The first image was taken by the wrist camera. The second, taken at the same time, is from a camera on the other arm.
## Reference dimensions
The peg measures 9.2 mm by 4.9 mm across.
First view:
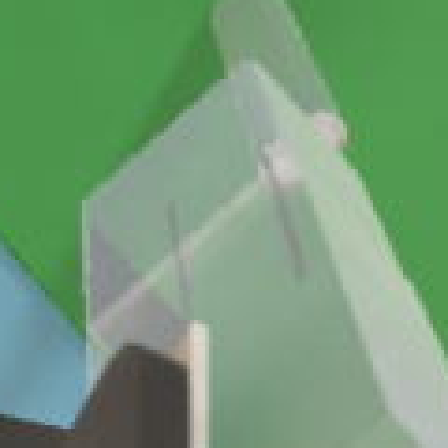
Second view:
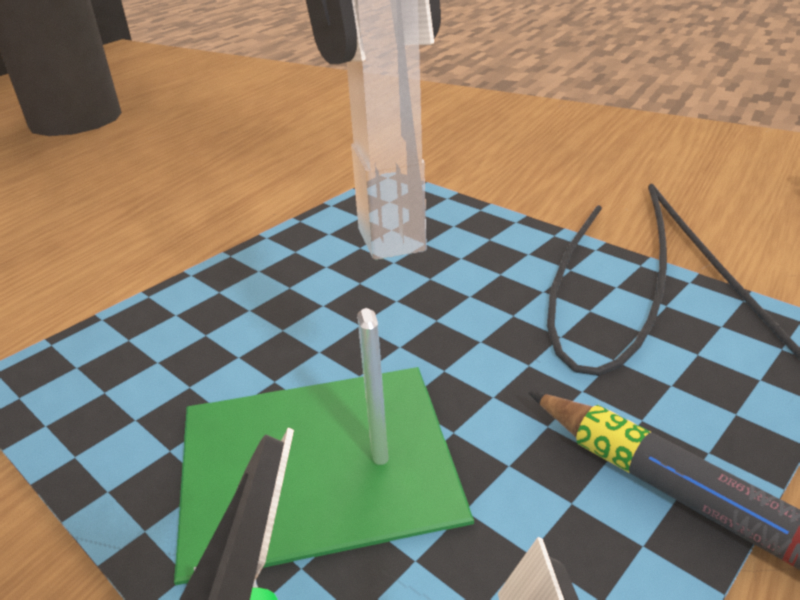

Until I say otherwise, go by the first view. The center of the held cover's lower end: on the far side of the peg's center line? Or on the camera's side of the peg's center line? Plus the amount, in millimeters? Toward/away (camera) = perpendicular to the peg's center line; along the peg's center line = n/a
camera's side, 6.7 mm

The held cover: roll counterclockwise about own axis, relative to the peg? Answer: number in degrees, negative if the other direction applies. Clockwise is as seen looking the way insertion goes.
+3

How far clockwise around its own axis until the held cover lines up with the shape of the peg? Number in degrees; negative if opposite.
+3

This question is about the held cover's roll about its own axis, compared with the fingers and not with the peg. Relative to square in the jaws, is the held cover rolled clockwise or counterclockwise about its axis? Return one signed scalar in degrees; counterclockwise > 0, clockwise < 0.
-22

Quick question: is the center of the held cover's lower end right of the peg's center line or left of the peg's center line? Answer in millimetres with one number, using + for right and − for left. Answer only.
-7.9

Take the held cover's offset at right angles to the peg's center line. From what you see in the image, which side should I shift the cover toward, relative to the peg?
The right
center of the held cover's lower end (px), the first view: (221, 193)
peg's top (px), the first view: (305, 156)
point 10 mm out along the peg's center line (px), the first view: (320, 193)
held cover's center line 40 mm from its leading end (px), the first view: (275, 416)
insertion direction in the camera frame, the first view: [-0.12, -0.17, 0.98]
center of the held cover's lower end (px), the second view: (391, 238)
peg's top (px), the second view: (367, 315)
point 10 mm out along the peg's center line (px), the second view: (364, 285)
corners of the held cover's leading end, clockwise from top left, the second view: (357, 227), (408, 219), (427, 251), (373, 260)
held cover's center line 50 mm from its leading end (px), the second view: (380, 45)
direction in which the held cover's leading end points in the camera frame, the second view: [0.05, 0.82, 0.57]
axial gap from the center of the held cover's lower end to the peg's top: 20.1 mm
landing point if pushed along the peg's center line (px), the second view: (395, 300)
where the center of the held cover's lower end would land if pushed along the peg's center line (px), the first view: (201, 117)

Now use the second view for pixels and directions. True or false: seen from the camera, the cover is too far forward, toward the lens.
False

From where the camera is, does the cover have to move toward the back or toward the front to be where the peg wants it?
front

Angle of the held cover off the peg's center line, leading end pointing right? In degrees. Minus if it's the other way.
0
